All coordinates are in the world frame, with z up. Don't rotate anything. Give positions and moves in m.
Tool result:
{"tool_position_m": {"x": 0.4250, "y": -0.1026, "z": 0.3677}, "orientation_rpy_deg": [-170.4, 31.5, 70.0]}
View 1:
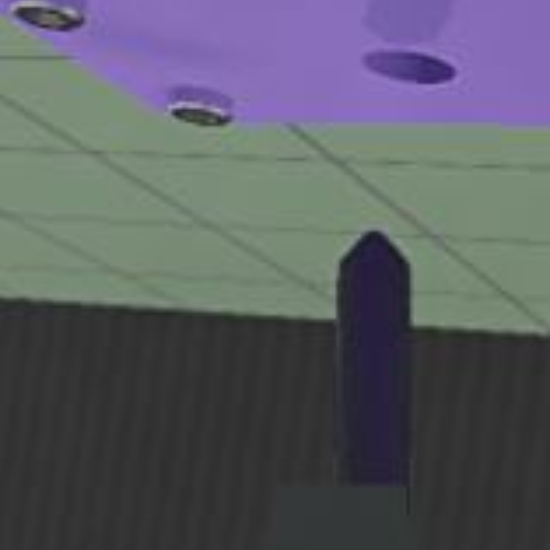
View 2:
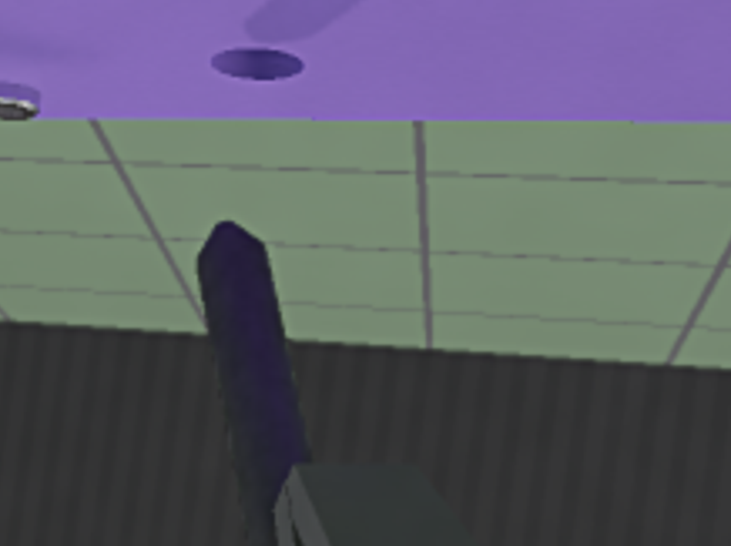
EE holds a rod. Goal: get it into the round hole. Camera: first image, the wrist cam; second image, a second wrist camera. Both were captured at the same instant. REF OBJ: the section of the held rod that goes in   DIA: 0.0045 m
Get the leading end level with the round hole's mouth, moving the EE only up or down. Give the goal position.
{"x": 0.4250, "y": -0.1026, "z": 0.3569}

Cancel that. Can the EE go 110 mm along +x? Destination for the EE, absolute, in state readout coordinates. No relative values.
{"x": 0.5350, "y": -0.1026, "z": 0.3677}

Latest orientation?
[-170.4, 31.5, 70.0]
